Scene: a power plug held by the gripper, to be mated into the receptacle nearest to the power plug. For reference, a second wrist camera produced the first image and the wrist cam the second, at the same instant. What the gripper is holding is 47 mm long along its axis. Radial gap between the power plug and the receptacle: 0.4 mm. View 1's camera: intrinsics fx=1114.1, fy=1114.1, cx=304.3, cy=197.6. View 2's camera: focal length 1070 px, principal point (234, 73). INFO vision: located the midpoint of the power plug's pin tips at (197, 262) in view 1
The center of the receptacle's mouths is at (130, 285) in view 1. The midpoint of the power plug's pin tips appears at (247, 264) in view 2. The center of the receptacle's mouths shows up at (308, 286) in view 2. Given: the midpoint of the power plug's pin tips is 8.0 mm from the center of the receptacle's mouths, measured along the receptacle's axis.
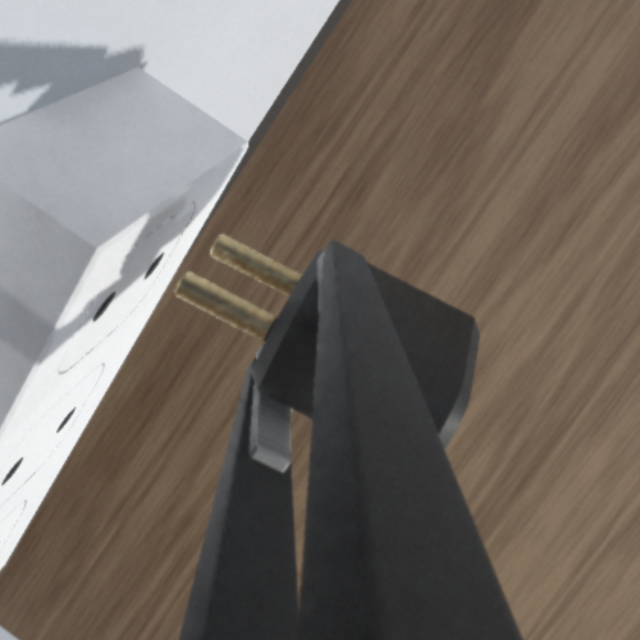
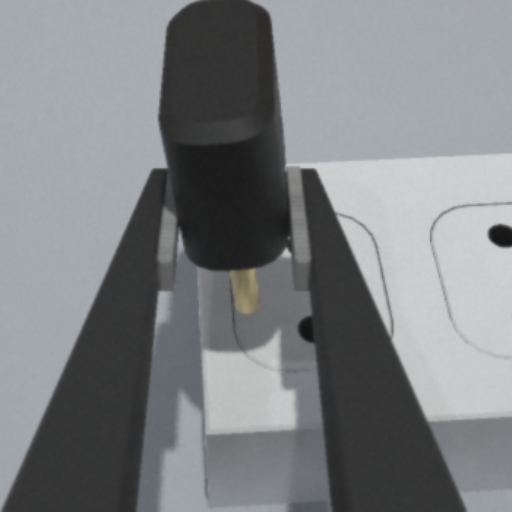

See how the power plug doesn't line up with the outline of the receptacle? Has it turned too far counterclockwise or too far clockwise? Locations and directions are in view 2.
clockwise
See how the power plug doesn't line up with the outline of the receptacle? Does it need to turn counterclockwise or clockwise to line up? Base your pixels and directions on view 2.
counterclockwise
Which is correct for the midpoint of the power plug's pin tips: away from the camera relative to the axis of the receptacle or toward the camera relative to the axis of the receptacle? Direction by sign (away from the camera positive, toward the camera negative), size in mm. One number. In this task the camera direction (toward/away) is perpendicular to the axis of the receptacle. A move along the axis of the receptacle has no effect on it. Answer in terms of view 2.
-1.8
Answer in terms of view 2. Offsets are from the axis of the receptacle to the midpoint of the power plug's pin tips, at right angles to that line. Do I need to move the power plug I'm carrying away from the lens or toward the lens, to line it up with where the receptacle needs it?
I need to move it away from the lens.
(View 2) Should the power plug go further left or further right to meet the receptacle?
right
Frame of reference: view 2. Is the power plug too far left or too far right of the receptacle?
left
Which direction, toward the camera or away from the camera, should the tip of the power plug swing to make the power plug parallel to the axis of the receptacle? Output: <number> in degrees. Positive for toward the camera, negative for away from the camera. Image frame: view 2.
-3
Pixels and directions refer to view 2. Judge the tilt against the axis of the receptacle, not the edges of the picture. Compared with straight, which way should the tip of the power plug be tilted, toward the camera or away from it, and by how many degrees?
Away from the camera, 3°
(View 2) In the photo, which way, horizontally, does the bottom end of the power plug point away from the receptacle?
Right
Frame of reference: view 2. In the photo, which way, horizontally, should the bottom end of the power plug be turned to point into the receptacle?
Left
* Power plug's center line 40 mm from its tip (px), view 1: (417, 375)
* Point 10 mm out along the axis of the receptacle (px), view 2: (310, 252)
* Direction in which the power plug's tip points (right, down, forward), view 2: [0.11, 0.79, 0.61]
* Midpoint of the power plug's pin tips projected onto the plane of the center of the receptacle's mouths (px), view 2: (247, 291)
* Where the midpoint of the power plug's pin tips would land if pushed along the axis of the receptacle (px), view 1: (158, 234)
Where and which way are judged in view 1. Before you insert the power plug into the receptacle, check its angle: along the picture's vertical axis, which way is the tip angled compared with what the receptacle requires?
Down
